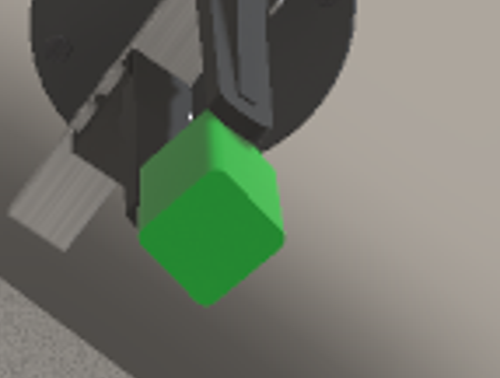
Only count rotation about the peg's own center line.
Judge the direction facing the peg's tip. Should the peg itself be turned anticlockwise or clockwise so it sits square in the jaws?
Anticlockwise
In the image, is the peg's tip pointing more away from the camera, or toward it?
Toward
